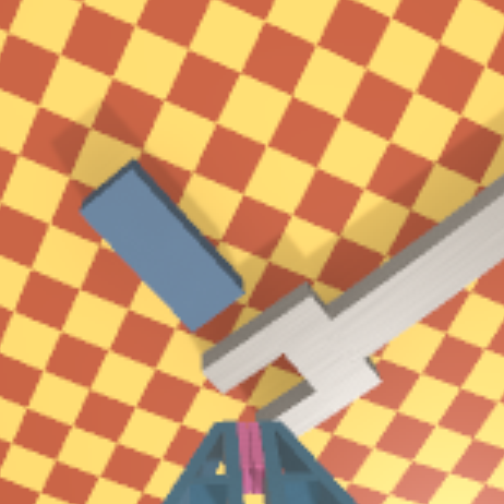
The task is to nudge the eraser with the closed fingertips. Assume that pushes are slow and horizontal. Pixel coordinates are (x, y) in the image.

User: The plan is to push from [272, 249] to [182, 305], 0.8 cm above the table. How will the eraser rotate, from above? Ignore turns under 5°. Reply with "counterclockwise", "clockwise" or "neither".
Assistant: clockwise
